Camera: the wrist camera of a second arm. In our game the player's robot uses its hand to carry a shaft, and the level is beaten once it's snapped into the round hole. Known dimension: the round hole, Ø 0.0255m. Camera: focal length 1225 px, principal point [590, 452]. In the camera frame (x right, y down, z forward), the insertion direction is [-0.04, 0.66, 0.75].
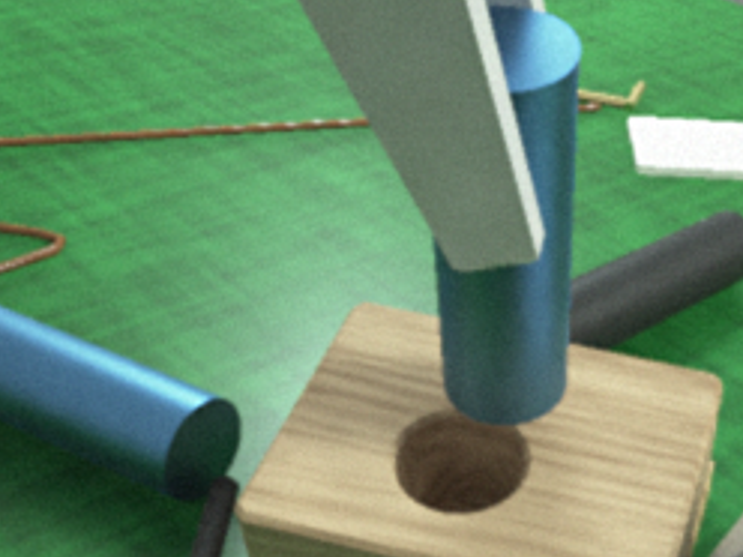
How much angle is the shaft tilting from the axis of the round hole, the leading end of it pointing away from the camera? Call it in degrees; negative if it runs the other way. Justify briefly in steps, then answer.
Leading end at [505, 379]
50 mm back along its center line: [501, 169]
If it were straight, that would be at [500, 165]
The difference has a component of 3.3 px toward the camera
At about 3.59 px/mm, that's 3.3 / 3.59 = 0.9 mm
Its tail end leans asin(0.9 / 50) = 1° that way, so its leading end points away from the camera
So: 1
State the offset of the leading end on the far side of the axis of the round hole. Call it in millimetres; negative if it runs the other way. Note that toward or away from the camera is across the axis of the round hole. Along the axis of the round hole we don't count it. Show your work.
Leading end at [505, 379], round hole at [459, 459]
Gap along the axis ≈ 9.3 mm
Pushed straight in, it lands at [506, 412]
Its miss has a component of 45.0 px away from the camera
Scale that way ≈ 3.72 px/mm
Offset = 45.0 / 3.72 = 12.1 mm
So: 12.1
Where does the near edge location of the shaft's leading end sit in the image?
[508, 425]
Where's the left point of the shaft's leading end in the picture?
[443, 381]
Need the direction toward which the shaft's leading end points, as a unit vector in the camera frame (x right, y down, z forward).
[-0.04, 0.65, 0.76]
